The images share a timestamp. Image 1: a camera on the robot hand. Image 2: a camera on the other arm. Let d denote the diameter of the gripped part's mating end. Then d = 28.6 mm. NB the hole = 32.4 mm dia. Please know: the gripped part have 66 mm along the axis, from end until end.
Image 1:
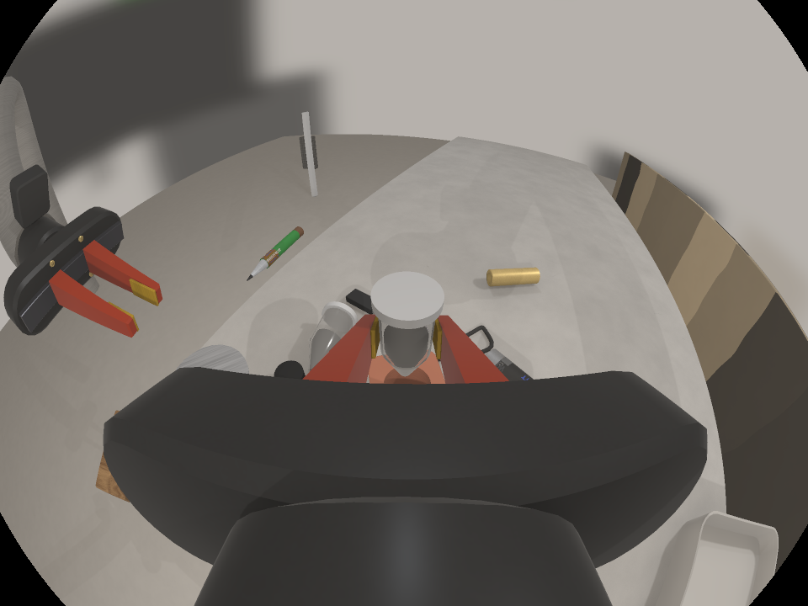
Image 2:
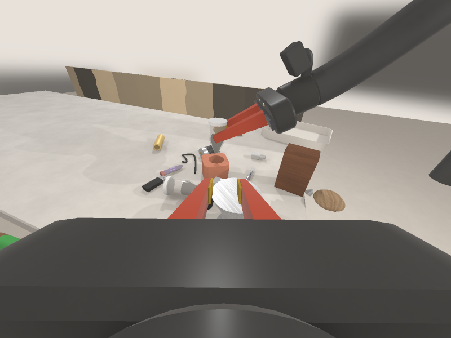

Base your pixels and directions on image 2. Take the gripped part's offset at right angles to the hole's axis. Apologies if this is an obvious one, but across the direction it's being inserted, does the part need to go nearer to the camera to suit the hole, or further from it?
further
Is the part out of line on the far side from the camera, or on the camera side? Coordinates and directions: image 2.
On the camera side, 2 mm.
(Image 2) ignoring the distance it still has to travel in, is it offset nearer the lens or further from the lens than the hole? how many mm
nearer the lens, 2 mm
